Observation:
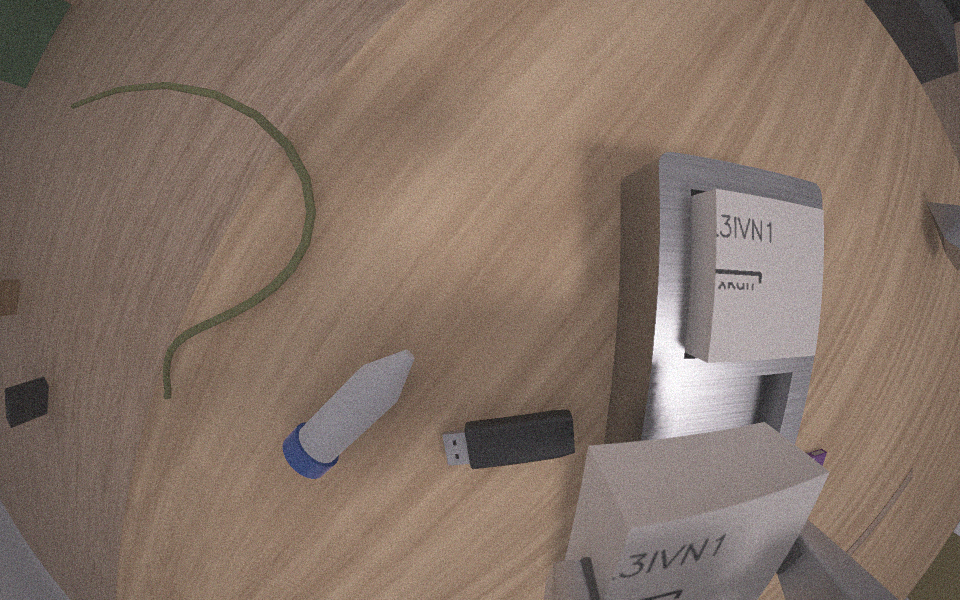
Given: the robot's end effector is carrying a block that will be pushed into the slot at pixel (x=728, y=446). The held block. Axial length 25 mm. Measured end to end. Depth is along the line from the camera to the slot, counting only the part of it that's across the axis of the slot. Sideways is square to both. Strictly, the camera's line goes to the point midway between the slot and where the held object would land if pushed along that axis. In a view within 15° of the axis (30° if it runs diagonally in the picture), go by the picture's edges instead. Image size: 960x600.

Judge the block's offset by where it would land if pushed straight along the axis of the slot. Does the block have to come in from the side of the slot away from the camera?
No
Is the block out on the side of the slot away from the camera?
No
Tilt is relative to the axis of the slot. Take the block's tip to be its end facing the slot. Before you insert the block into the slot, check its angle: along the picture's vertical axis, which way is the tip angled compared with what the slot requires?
Up
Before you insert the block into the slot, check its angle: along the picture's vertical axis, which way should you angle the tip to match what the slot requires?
Down
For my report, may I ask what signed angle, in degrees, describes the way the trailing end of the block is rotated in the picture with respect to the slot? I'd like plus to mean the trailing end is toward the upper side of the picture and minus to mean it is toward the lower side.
-2°
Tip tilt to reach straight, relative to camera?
5° away from the camera.
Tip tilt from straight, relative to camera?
5° toward the camera.
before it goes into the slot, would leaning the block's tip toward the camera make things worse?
yes
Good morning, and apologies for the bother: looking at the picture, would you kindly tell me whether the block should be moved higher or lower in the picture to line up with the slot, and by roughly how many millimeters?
Higher, by 27.9 mm
